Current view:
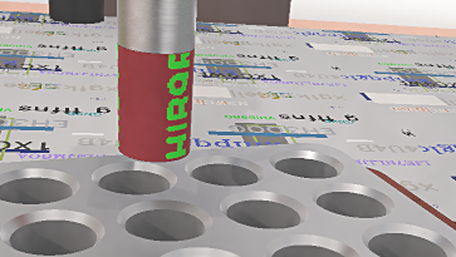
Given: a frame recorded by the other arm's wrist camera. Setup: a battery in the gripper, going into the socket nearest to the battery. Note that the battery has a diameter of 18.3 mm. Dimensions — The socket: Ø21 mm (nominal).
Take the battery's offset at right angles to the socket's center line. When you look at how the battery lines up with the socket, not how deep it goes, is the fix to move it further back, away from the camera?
No
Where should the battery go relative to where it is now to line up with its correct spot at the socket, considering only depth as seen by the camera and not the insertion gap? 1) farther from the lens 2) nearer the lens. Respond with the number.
2
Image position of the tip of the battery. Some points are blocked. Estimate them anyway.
[154, 150]
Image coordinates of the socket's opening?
[165, 219]
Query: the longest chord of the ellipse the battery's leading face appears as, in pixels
72 px
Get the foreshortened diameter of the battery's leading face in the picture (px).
25 px
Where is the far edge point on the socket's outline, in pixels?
[165, 202]
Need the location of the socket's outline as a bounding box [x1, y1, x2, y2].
[125, 202, 205, 237]
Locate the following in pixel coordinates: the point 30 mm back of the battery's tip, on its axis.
[156, 27]
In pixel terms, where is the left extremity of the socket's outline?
[125, 217]
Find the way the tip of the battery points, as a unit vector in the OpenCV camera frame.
[-0.09, 0.85, 0.52]
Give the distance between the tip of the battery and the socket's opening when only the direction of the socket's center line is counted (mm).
16.7 mm
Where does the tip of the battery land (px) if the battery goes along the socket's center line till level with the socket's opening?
[153, 209]
